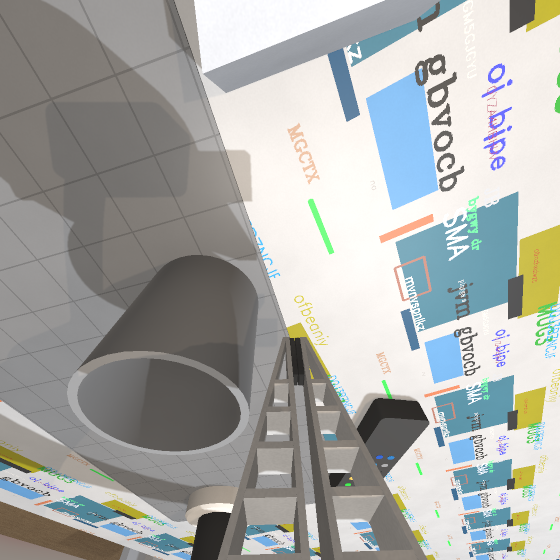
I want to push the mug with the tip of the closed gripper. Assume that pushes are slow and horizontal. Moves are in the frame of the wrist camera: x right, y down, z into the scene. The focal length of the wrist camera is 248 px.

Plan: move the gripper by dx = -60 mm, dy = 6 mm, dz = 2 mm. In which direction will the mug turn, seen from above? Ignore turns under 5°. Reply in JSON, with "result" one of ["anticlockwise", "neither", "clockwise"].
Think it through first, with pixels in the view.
The push goes from (294, 342) to (165, 353).
In the view, it goes mostly left.
The center of mass is at (191, 344). Projected to the push's height, it's at (180, 374).
The push's line passes above the center of mass.
Pushing left, above the center of mass, turns it counterclockwise.
Answer: {"result": "anticlockwise"}
